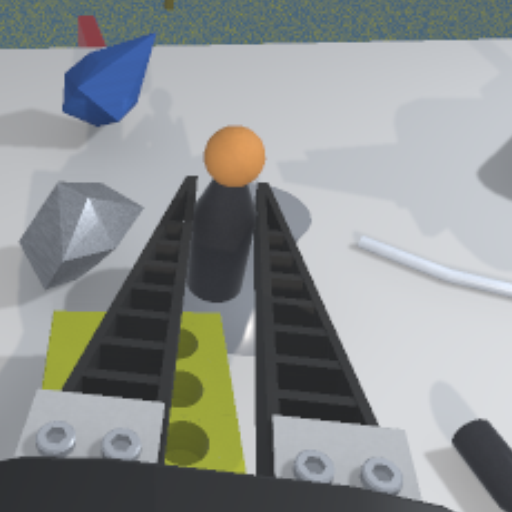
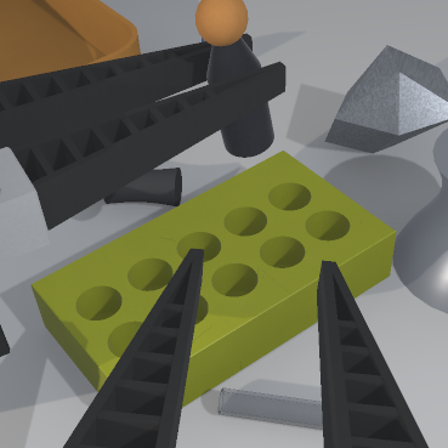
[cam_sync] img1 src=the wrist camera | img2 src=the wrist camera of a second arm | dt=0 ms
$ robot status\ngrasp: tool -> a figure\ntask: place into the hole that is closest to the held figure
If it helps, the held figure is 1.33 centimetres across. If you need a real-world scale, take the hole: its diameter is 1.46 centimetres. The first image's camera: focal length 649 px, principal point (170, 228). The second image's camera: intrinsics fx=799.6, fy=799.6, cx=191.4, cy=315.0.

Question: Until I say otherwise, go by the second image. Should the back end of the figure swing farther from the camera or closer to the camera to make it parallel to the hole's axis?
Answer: farther

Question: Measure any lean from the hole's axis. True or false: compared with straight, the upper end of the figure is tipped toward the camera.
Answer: True

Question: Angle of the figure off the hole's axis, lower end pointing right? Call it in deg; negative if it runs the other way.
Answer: +8

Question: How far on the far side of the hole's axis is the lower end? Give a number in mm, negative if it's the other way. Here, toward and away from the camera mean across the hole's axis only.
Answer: -0.7

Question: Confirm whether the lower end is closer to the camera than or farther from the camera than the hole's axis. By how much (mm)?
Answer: 0.7 mm closer
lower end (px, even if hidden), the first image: (214, 281)
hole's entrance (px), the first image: (183, 442)
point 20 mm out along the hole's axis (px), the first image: (188, 392)
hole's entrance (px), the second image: (234, 279)
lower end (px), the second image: (249, 140)
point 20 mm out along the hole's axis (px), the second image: (231, 232)
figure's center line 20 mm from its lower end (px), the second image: (235, 80)
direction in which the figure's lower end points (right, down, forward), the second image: [0.23, 0.56, 0.80]
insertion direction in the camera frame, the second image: [0.08, 0.66, 0.75]
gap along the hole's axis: 53.2 mm
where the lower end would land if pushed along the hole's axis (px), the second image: (254, 280)
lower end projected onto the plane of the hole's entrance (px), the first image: (196, 428)
